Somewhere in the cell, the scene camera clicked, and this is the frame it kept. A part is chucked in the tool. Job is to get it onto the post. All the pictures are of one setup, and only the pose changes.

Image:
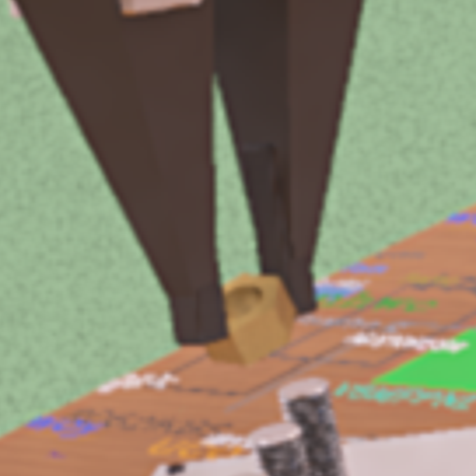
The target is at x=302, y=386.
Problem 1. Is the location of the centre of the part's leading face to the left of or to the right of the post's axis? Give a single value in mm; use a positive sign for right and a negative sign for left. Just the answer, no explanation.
-6.8

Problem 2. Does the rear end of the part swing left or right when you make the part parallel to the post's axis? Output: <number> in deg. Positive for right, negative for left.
12

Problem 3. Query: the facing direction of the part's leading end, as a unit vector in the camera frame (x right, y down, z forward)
[0.29, 0.71, 0.64]

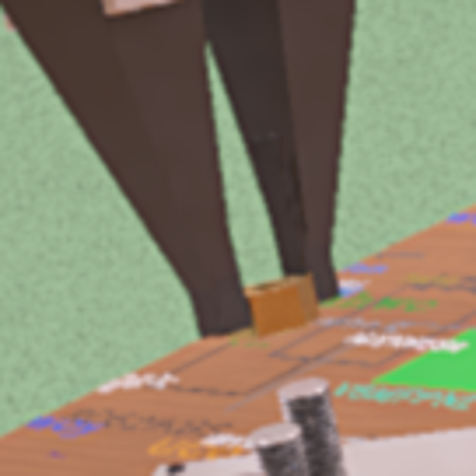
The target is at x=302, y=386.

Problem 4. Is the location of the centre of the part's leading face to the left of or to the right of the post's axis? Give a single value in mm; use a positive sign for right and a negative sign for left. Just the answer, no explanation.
-2.9

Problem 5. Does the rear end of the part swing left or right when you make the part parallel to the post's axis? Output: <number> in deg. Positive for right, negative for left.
1

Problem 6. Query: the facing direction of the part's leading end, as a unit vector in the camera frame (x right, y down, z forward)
[0.19, 0.95, 0.24]
